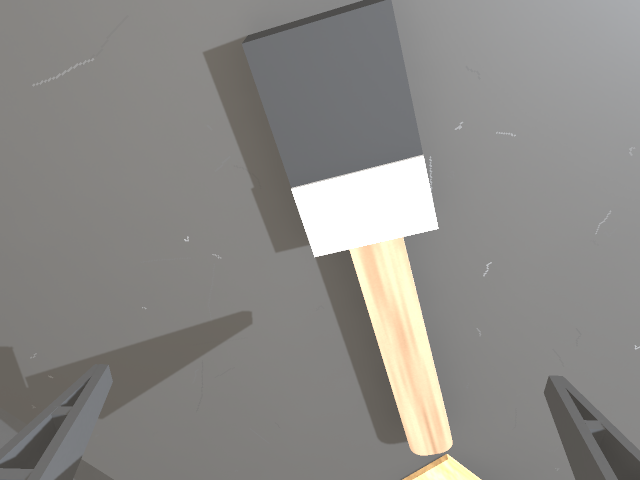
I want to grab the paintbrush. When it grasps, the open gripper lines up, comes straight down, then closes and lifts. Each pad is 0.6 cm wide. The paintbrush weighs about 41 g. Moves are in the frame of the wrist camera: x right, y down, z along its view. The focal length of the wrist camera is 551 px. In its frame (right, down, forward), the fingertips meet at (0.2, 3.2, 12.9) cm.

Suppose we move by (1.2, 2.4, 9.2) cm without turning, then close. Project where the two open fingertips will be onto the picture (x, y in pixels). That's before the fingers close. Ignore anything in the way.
(226, 376) and (480, 383)

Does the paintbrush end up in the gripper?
Yes
